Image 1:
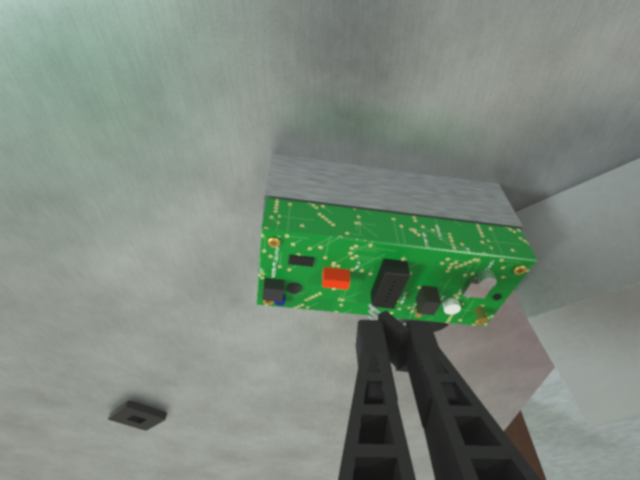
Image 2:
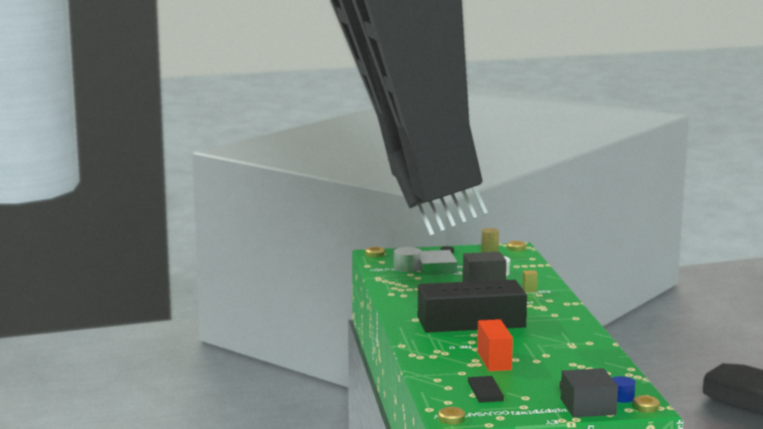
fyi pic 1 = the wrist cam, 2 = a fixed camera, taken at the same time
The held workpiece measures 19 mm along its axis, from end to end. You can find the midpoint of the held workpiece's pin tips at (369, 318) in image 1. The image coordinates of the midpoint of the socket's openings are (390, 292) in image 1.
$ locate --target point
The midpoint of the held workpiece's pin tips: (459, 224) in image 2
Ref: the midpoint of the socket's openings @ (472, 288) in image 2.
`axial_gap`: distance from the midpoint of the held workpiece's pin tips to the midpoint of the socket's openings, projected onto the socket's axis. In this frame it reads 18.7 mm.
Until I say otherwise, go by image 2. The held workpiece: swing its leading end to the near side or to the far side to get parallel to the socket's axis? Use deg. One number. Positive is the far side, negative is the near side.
24
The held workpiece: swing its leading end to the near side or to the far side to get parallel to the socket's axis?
far side
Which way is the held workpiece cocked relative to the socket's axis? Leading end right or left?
right
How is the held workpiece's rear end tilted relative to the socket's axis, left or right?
left
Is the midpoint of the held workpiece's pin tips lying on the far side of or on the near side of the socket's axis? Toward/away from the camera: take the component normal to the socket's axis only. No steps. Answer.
near side
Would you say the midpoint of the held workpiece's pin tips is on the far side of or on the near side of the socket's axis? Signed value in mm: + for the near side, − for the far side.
13
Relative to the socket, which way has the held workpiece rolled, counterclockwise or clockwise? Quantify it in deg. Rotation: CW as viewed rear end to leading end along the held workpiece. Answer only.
counterclockwise, 7°
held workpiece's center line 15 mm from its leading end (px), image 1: (395, 342)
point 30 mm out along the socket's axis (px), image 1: (400, 357)
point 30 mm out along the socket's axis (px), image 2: (474, 157)
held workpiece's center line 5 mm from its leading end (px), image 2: (449, 202)
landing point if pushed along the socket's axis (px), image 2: (457, 307)
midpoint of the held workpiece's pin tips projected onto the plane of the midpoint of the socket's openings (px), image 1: (365, 280)
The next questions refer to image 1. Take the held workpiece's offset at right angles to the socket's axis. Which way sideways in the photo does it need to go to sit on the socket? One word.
right
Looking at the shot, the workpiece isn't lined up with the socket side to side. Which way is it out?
Left
